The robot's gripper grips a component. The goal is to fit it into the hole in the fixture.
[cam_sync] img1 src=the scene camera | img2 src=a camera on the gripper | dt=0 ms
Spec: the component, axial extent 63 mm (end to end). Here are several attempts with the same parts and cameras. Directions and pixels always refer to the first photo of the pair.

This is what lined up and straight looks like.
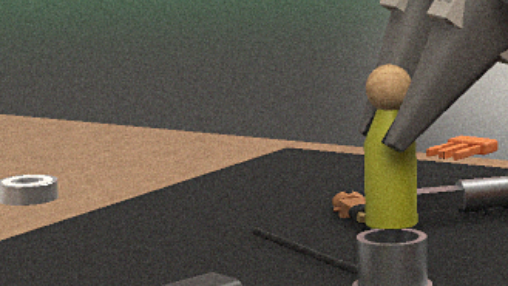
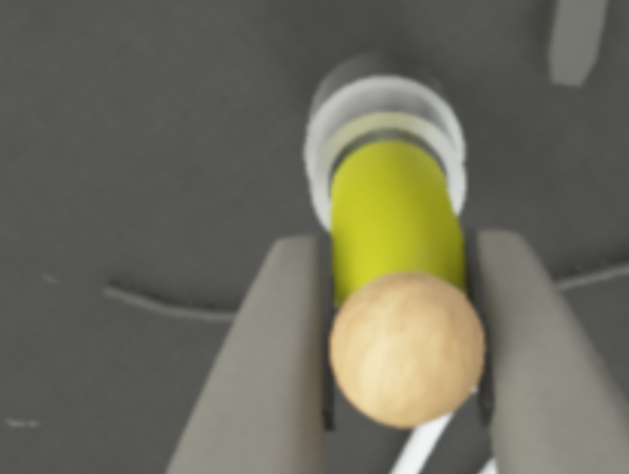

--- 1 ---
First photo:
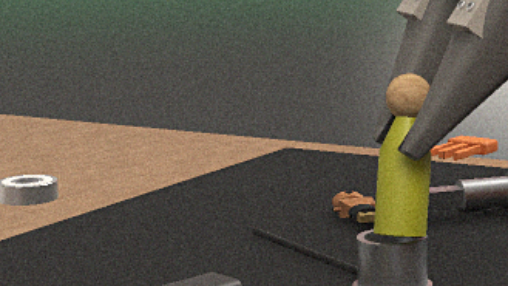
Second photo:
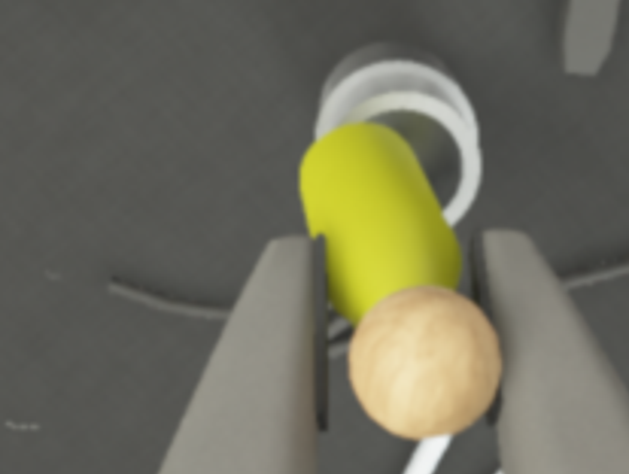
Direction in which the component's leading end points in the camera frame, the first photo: [-0.07, 1.00, -0.04]

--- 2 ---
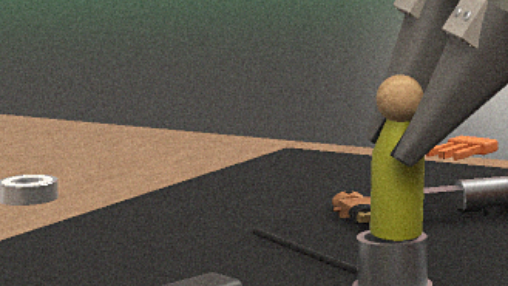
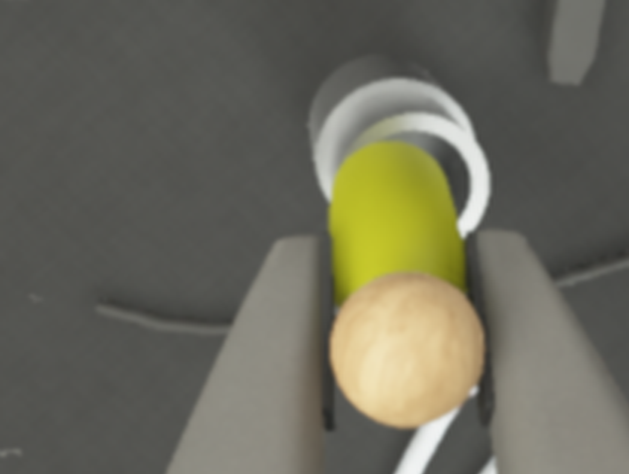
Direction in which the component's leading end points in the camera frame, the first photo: [-0.03, 0.97, 0.24]

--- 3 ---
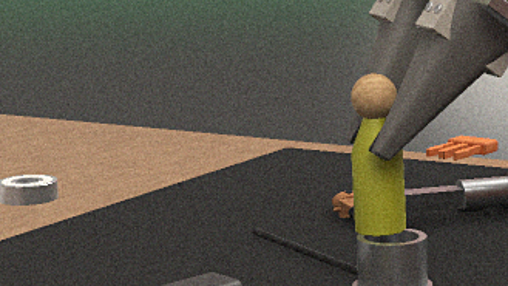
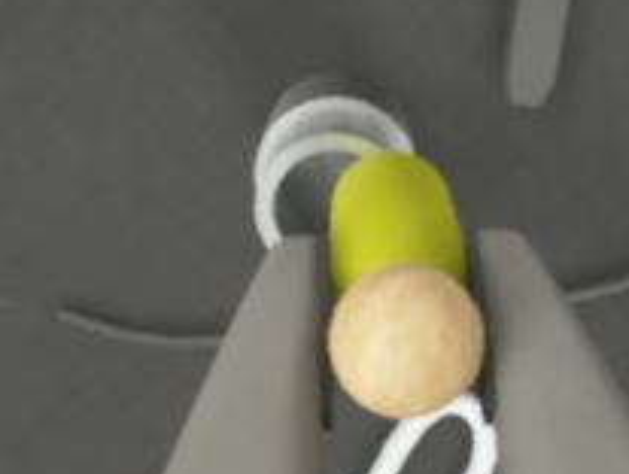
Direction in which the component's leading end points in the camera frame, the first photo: [0.05, 0.98, 0.17]

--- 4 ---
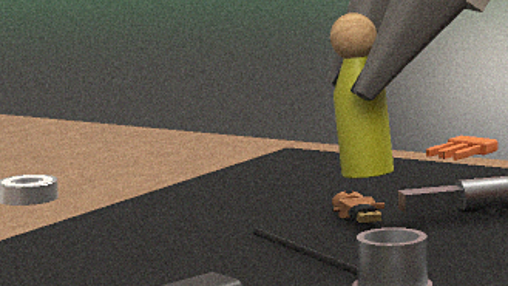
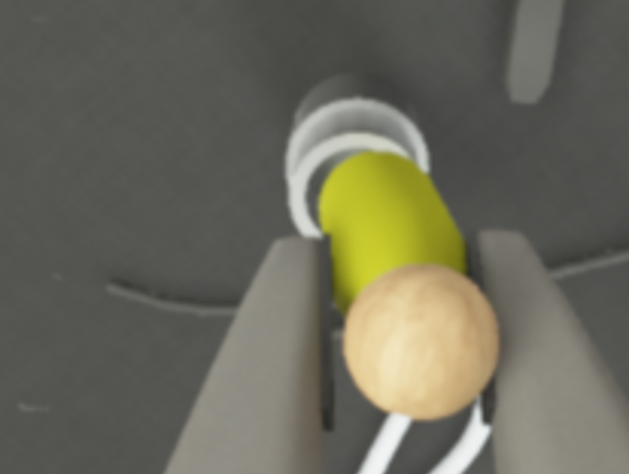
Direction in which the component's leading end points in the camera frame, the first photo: [0.10, 0.99, 0.11]
